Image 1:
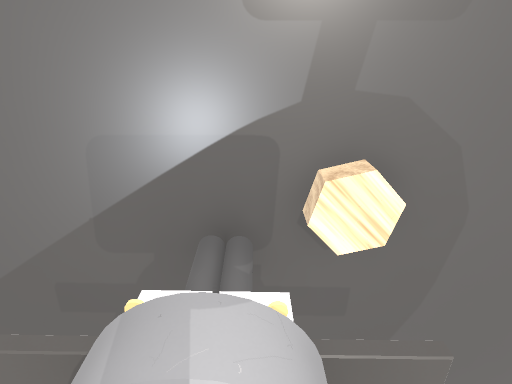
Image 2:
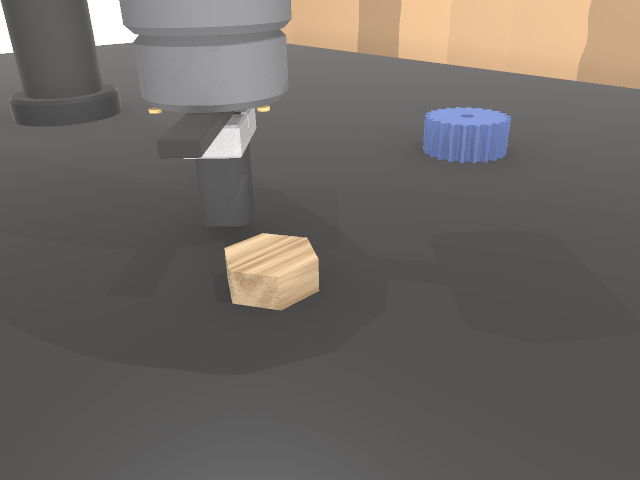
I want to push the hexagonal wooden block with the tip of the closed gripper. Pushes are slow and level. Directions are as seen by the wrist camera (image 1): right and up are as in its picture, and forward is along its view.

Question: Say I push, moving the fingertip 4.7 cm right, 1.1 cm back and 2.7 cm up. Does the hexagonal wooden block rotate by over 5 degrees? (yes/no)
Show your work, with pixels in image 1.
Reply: The push goes from (225, 257) to (344, 194).
In image 1, it goes mostly right.
The center of mass is at (351, 207).
The push's line passes above the center of mass.
Pushing right, above the center of mass, turns it clockwise.
Answer: yes

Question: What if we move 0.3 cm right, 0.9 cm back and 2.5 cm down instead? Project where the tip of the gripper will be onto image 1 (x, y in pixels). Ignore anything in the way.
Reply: (232, 325)

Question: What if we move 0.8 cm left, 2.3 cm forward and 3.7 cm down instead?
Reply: (213, 323)

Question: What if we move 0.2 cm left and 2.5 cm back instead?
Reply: (212, 272)

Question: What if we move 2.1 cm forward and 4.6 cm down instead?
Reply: (230, 342)
